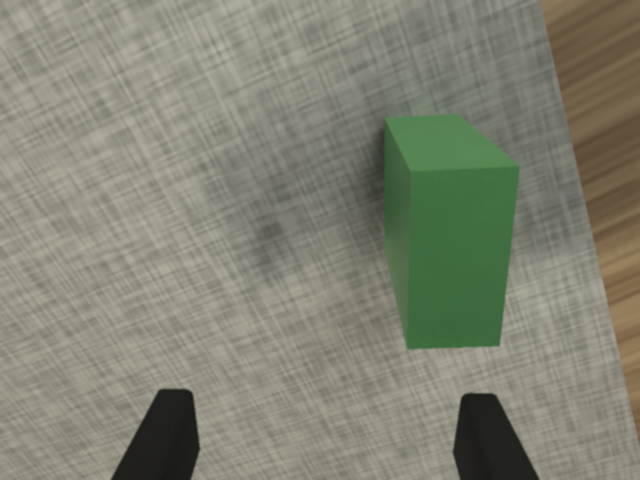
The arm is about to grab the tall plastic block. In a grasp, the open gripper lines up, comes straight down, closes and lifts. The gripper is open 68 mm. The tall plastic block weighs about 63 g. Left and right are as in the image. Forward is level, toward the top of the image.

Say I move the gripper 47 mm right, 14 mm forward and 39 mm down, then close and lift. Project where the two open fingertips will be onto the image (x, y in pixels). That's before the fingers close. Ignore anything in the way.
(367, 299) and (581, 302)

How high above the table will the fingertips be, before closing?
29 mm

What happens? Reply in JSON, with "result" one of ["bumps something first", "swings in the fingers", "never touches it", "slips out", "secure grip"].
{"result": "slips out"}

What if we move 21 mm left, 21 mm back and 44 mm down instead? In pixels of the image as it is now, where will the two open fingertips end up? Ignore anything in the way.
(173, 376) and (363, 378)

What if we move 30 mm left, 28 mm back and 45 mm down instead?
(151, 388) and (336, 391)

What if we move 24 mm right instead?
(286, 423) and (547, 427)

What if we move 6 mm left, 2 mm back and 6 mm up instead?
(167, 446) and (435, 450)
